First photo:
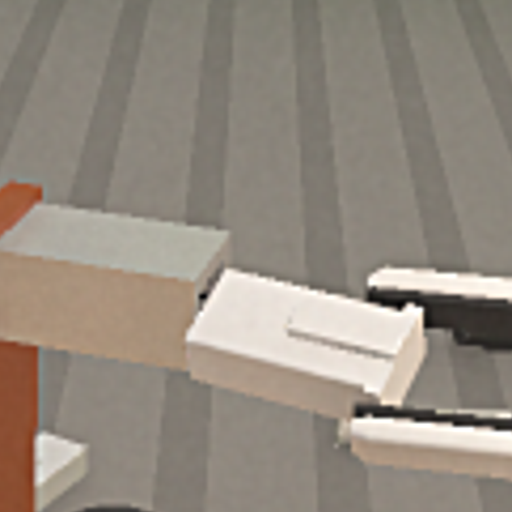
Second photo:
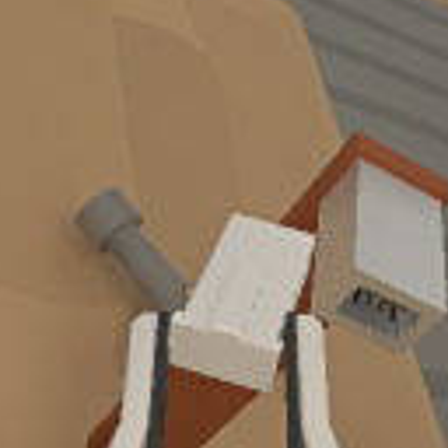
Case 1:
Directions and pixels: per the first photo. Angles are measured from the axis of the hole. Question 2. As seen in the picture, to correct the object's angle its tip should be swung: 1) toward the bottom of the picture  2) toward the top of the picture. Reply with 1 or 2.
1
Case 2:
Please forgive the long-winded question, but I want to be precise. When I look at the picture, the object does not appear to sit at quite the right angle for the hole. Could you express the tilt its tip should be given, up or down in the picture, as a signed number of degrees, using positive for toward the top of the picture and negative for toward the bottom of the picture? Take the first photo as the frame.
-4.7°
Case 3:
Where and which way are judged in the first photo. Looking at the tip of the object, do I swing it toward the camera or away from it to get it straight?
Toward
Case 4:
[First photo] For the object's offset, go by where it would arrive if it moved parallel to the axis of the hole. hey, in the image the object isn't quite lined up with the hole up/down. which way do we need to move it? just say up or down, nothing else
up
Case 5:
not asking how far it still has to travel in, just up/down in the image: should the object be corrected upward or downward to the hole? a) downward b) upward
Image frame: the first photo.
b
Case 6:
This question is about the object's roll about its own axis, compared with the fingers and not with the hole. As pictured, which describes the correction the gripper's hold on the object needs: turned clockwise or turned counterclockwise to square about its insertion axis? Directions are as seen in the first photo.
It needs to be turned counterclockwise.
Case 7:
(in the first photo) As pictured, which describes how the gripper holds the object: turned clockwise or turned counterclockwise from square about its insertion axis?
It's held turned clockwise from square.
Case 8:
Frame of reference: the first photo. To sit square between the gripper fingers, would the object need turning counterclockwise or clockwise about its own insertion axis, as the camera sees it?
Counterclockwise
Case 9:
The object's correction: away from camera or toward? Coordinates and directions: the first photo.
Away from the camera.
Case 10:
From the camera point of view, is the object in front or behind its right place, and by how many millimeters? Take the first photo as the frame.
In front, 27.3 mm
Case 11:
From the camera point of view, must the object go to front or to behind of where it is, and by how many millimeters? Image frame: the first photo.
To behind, 27.3 mm
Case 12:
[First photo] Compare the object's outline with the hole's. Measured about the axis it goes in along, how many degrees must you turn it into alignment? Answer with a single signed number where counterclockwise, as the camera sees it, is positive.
-23.4 degrees
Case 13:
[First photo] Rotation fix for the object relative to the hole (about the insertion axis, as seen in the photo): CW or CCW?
CW
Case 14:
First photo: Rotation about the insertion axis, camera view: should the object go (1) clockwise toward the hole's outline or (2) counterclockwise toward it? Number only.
1
